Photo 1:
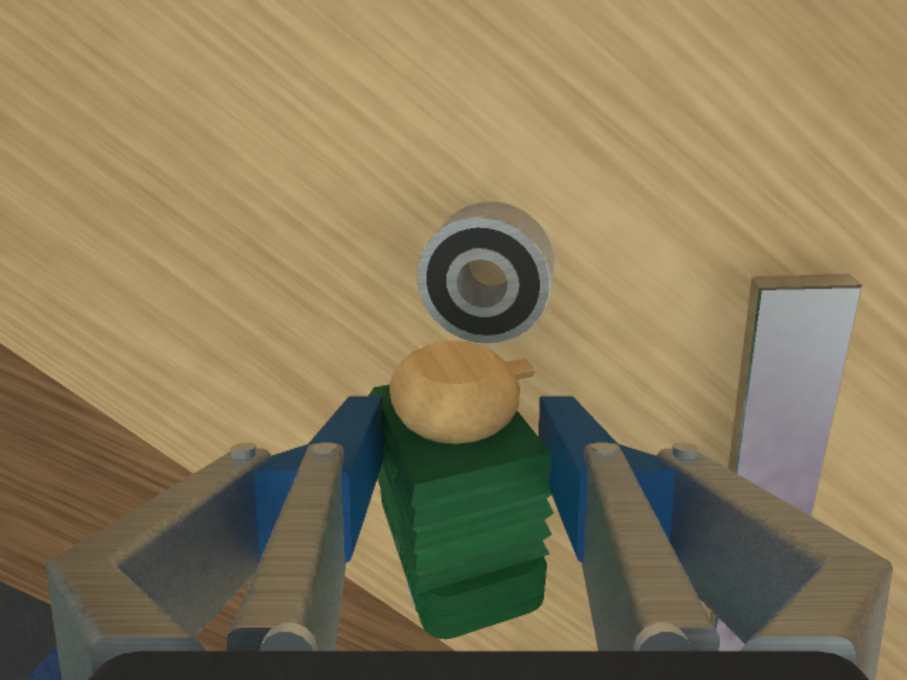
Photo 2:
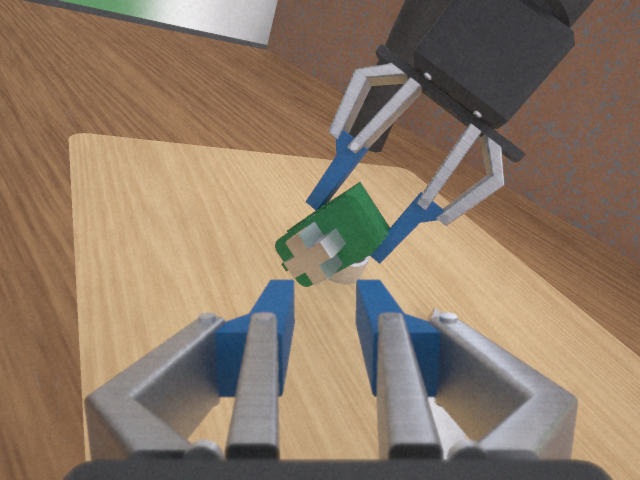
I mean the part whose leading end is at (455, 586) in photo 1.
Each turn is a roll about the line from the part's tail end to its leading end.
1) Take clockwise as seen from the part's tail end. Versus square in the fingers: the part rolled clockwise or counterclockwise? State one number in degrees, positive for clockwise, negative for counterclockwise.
-19

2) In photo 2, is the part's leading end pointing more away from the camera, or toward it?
toward

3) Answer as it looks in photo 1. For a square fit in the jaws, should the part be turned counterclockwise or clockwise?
clockwise
